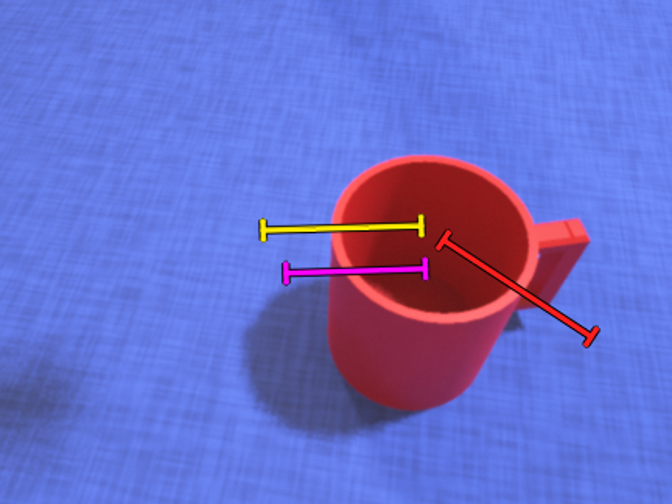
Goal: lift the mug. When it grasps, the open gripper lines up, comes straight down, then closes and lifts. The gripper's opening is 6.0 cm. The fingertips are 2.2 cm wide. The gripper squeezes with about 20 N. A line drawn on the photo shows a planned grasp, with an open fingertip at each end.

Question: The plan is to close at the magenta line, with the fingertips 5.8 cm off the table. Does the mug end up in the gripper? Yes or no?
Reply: Yes
